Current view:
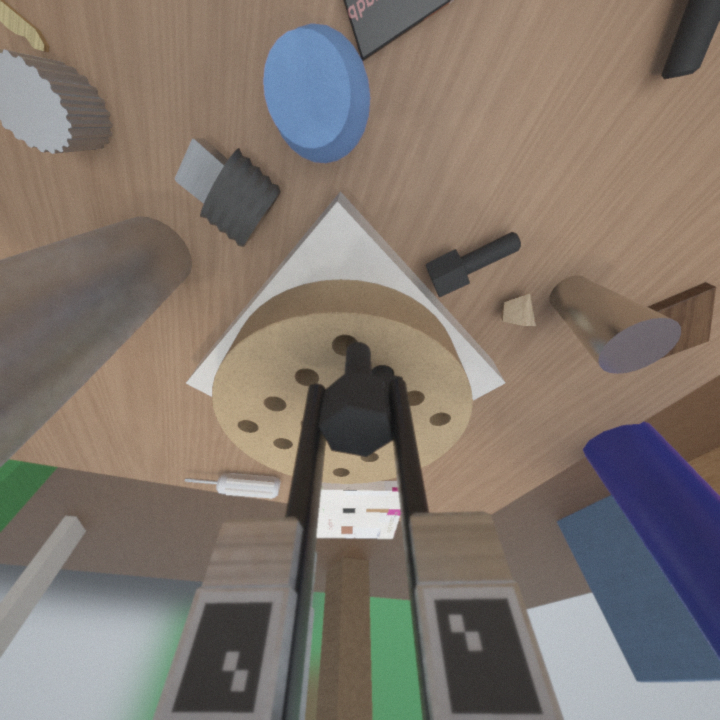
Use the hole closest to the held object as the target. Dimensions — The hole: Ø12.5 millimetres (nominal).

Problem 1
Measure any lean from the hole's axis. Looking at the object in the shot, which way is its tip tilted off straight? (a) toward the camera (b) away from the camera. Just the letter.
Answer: b
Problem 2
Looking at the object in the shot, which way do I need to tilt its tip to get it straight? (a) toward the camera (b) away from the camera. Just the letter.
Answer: a
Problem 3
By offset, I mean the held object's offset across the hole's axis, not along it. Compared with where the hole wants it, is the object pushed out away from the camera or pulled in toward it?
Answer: Pulled in
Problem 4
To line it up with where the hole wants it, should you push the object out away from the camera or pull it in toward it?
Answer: Push out
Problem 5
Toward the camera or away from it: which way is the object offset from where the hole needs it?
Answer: Toward
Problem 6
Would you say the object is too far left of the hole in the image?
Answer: No
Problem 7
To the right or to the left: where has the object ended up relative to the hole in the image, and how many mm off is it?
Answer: To the right, 6.0 mm
